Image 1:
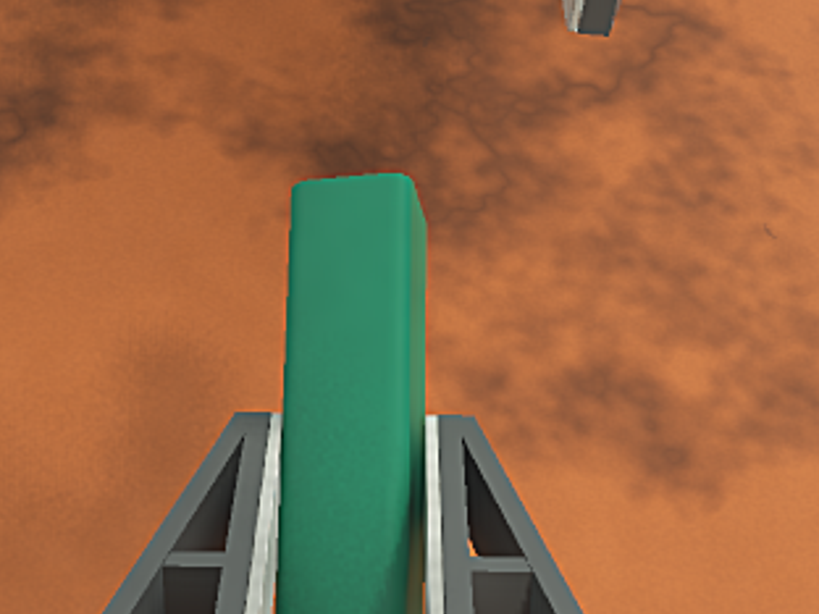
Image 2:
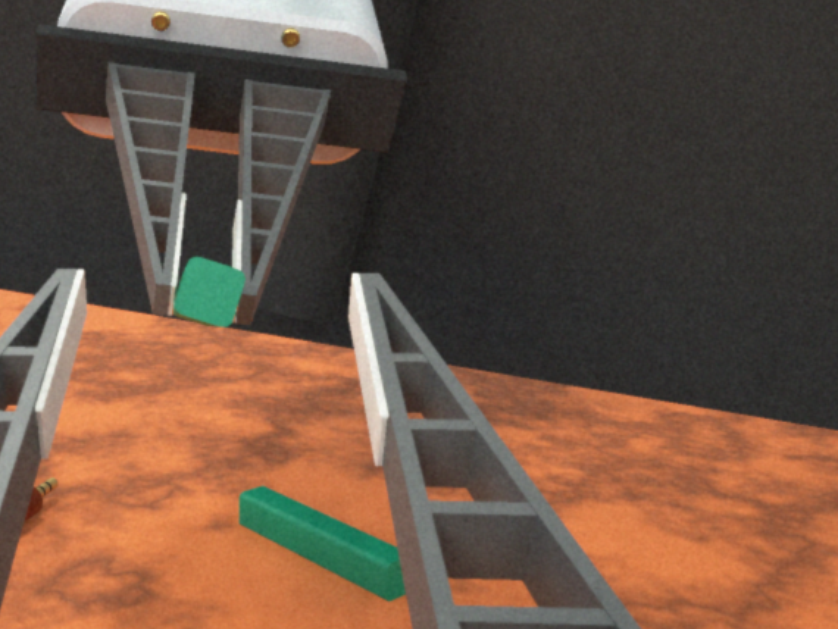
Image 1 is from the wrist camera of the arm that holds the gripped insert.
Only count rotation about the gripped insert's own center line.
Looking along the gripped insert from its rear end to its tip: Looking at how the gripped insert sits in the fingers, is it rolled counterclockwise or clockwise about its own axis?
Counterclockwise
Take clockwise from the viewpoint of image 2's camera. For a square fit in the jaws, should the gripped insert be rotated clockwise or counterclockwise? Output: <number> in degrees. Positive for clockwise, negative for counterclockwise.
-11
